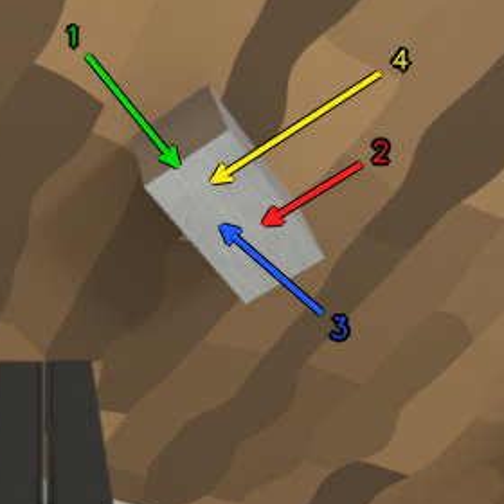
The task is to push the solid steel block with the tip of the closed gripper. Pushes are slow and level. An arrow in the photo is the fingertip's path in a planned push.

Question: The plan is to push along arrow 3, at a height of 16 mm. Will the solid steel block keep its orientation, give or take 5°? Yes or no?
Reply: No
